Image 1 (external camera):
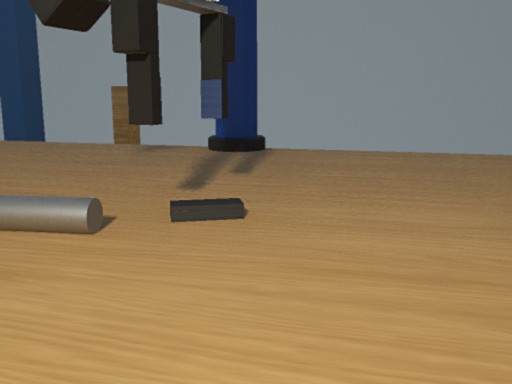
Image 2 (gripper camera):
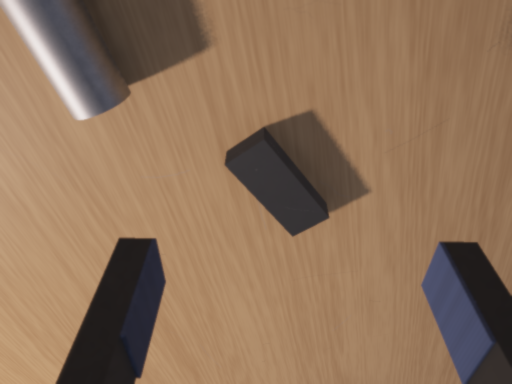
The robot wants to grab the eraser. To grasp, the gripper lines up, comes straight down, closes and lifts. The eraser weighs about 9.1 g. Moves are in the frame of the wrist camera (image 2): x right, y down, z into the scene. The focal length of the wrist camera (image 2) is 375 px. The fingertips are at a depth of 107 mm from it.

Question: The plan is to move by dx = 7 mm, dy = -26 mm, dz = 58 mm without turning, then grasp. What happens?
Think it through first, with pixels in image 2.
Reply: Open fingertips: (210, 177) and (384, 179)
Their height above the table: 6 mm
Way in: clear.
The fingers overlap it by 5 mm from their tips.
Width at the pads: 28 mm
Once gripped, the pads press on it head-on.
Weight: about 9.1 g
Center of mass: (279, 185), 5 mm horizontally from the middle of where it's gripped
The pads can hold that.
Answer: It's held firmly, and lifts cleanly.

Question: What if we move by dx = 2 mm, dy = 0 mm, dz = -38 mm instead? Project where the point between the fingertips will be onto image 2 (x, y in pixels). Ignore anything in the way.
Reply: (330, 301)

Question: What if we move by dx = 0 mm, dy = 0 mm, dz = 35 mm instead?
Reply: (285, 243)

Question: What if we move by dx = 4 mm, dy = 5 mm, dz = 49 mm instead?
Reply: (292, 253)

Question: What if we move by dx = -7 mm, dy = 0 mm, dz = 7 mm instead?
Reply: (268, 256)

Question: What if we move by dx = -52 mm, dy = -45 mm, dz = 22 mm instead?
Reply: (135, 119)

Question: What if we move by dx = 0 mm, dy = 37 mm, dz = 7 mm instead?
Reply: (292, 379)

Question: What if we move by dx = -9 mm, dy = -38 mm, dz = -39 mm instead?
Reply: (265, 94)
